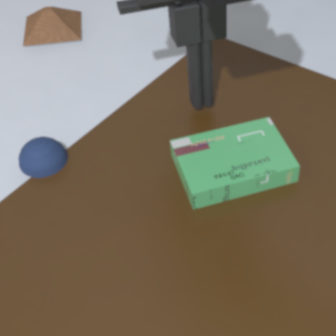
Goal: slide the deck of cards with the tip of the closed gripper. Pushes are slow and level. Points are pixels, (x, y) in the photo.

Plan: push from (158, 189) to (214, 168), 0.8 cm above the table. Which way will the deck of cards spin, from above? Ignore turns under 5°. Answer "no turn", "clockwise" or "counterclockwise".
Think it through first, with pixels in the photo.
In the photo, it goes mostly right.
The center of mass is at (233, 160).
The push's line passes through the center of mass.
Pushing right, through the center of mass, slides it with almost no turn.
Answer: no turn
